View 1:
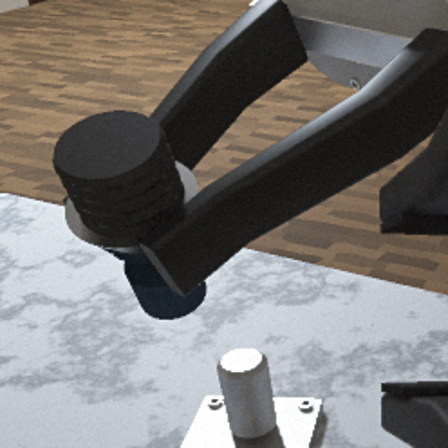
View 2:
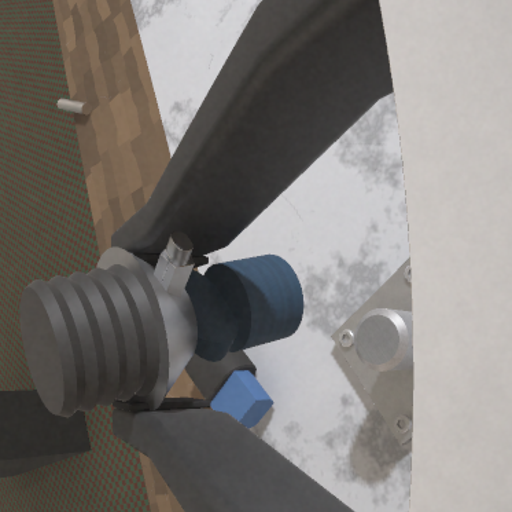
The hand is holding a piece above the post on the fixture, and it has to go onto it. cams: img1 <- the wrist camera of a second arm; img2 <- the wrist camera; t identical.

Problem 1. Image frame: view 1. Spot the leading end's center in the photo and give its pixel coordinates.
x=173, y=294
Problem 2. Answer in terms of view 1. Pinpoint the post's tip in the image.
x=241, y=359
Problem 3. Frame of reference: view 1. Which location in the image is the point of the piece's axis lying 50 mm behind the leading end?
x=125, y=184
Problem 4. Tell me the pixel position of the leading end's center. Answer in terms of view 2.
x=276, y=296
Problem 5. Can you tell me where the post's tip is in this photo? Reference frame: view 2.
x=377, y=339
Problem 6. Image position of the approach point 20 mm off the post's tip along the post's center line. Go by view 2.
x=342, y=338
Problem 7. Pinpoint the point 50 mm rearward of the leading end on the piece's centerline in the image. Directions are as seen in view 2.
x=102, y=336
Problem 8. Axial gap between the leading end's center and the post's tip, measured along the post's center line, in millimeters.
29.9 mm
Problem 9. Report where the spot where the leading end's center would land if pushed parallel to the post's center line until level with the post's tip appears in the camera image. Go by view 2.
x=336, y=303
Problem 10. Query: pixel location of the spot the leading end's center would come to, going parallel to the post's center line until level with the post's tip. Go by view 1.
x=190, y=365
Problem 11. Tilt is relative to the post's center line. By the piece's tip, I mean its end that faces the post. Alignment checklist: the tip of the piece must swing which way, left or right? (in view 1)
left
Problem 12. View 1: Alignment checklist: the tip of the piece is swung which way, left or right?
right
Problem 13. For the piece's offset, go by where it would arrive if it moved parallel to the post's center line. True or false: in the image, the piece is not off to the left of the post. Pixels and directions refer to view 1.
False
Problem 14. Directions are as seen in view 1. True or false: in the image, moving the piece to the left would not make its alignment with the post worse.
False
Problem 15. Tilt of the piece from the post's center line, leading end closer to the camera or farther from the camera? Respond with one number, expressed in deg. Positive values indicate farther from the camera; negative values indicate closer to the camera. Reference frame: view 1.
18
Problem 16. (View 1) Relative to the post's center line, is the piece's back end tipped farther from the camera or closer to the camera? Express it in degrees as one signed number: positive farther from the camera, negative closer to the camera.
-18
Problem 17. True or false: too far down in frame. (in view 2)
False
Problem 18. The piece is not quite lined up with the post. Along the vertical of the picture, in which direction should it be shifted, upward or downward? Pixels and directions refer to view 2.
Downward
